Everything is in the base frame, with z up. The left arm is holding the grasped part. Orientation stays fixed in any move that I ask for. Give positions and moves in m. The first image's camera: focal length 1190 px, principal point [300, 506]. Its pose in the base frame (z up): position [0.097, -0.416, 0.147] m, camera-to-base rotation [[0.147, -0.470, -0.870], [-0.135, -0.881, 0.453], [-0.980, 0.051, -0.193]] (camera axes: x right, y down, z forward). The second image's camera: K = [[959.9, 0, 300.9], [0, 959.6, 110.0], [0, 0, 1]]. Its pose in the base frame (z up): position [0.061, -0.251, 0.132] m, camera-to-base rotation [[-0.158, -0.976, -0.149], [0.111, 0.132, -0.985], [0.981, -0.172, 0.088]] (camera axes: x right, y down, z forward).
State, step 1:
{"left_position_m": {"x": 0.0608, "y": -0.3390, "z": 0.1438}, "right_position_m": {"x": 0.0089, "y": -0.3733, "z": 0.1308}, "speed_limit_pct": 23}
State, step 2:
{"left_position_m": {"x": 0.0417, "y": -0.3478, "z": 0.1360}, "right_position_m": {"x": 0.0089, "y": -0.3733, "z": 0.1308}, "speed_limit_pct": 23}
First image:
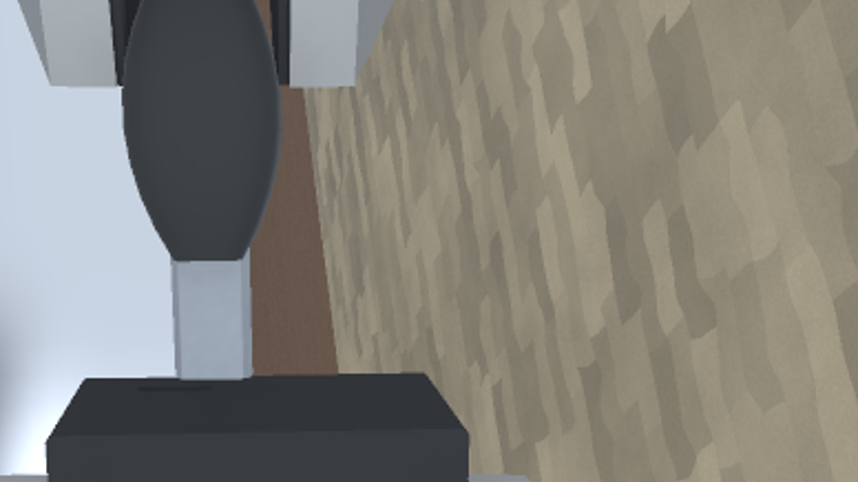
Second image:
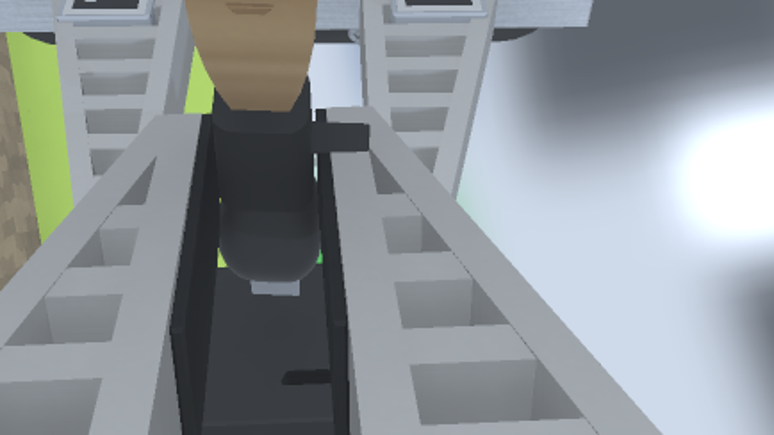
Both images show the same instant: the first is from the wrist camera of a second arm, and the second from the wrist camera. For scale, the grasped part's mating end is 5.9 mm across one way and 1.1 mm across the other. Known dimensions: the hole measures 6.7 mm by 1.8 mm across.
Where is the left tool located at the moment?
{"x": 0.0417, "y": -0.3478, "z": 0.1360}

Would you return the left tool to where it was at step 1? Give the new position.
{"x": 0.0608, "y": -0.3390, "z": 0.1438}
